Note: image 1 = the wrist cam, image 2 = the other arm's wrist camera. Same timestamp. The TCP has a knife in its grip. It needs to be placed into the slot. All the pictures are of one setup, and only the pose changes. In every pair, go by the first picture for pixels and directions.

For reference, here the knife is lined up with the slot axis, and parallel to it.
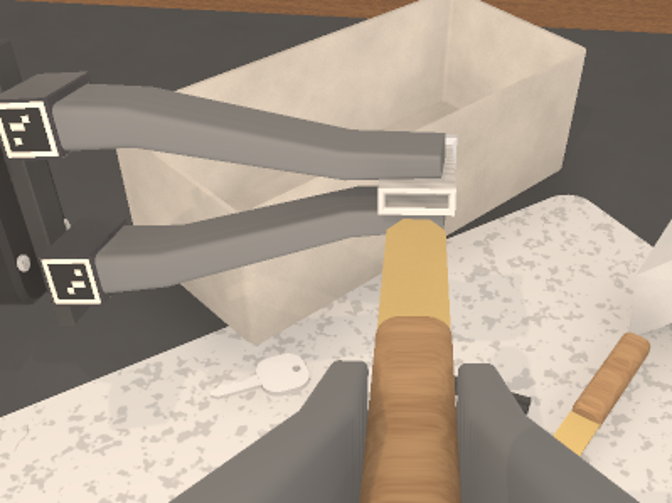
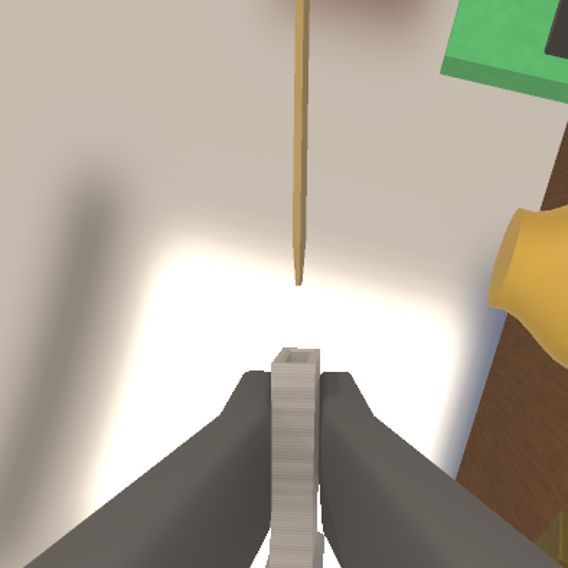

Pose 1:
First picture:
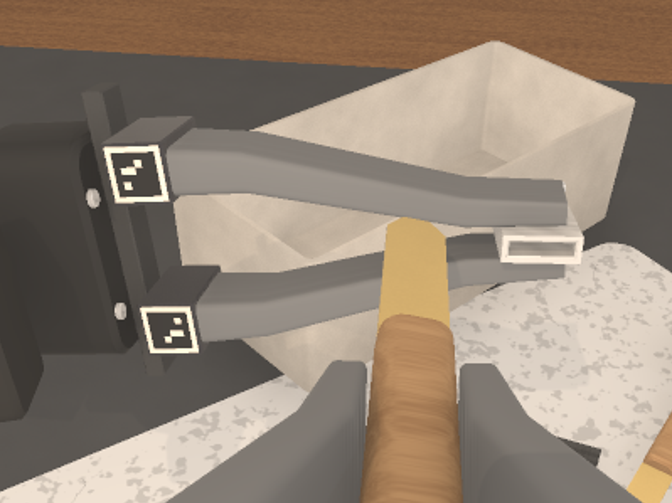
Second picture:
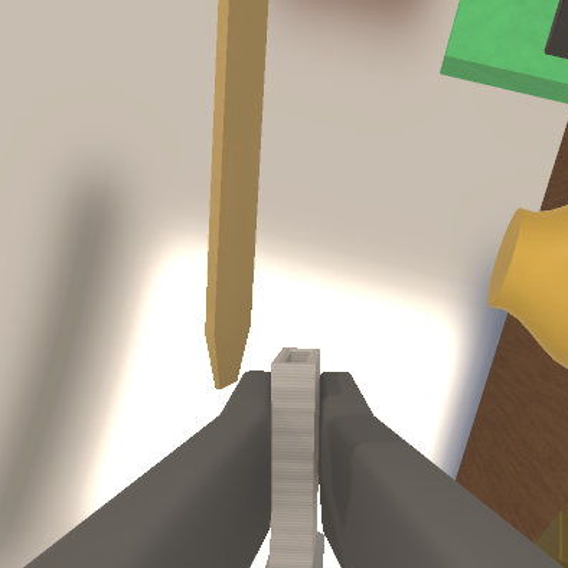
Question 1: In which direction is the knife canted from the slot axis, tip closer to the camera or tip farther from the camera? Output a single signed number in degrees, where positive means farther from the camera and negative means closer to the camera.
-3
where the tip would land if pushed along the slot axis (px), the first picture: [416, 220]

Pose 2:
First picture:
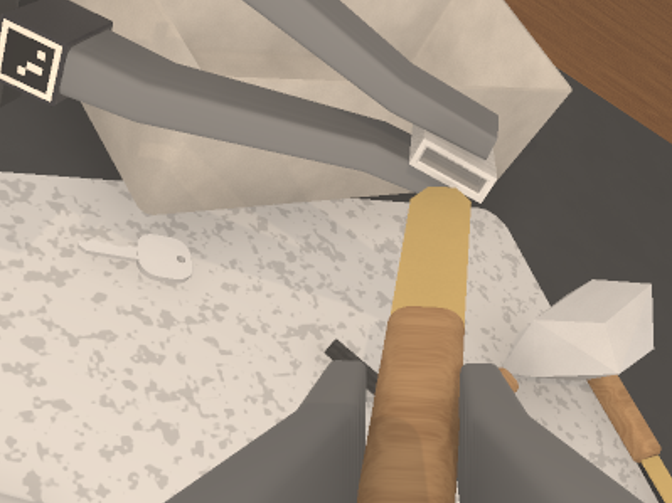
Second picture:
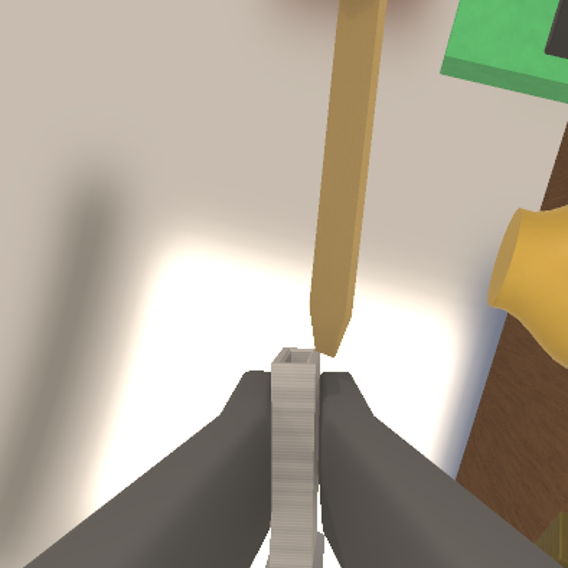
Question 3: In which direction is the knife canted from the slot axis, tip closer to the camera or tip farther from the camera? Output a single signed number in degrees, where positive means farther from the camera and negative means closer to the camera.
-4
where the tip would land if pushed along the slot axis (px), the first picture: [442, 187]

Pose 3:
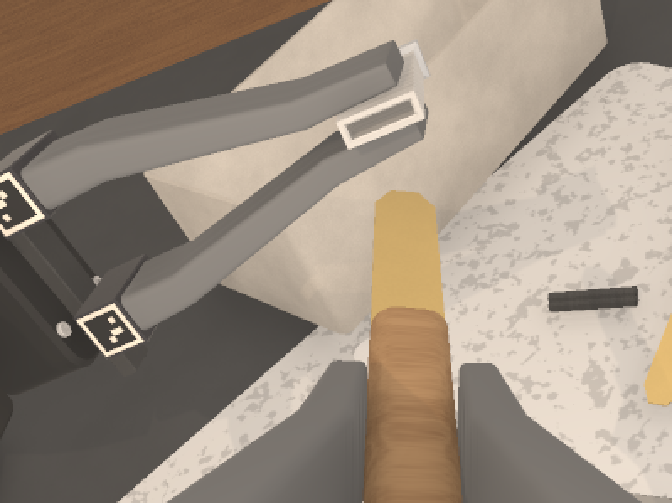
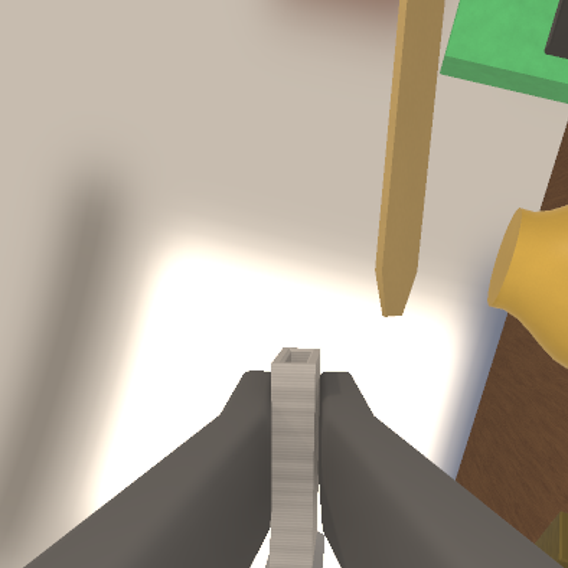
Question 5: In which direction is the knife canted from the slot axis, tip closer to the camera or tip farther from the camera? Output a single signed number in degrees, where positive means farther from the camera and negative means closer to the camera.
-3
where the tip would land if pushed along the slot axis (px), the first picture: [404, 181]
